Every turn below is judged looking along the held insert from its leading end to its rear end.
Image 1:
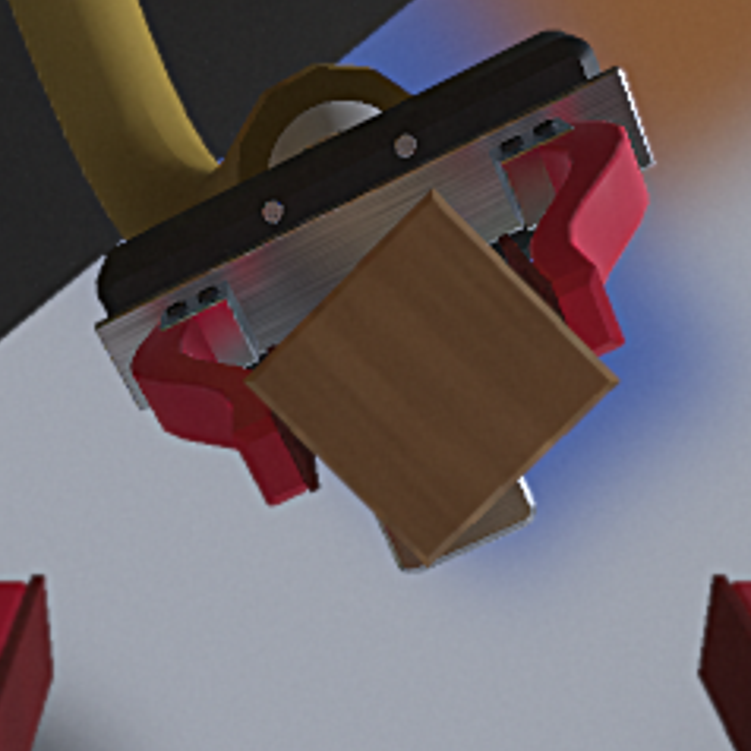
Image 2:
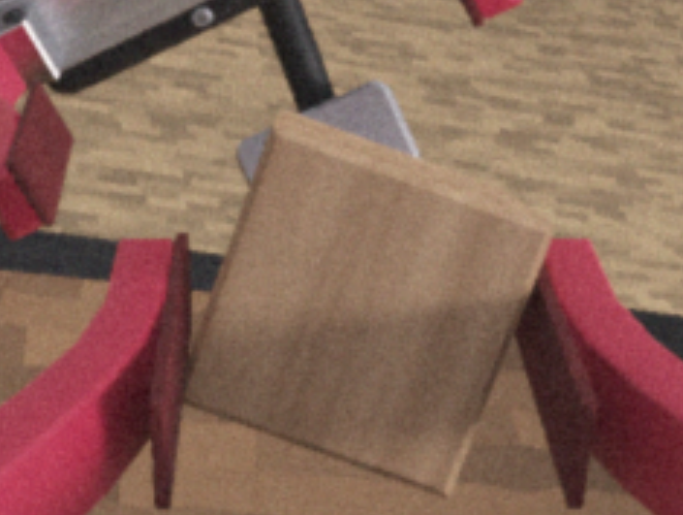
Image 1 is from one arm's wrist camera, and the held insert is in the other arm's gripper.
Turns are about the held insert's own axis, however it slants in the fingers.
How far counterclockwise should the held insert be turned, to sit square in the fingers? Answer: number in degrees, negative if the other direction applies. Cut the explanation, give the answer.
-20
